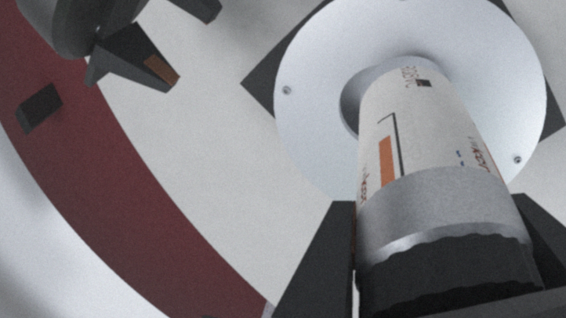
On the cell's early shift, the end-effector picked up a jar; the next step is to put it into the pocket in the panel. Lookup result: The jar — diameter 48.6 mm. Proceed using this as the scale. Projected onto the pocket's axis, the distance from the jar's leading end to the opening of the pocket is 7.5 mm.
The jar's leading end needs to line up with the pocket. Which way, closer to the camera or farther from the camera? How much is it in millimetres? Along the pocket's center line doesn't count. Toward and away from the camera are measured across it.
farther, 12.0 mm
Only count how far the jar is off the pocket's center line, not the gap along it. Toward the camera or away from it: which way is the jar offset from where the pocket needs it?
Toward
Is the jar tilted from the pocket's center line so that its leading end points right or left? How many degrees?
left, 6°
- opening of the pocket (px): (387, 110)
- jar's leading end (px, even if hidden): (406, 98)
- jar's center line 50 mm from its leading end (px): (421, 159)
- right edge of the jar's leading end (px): (448, 98)
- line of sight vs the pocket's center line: 29°
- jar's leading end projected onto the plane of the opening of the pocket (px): (406, 92)
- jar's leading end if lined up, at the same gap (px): (386, 117)
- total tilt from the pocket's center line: 6°
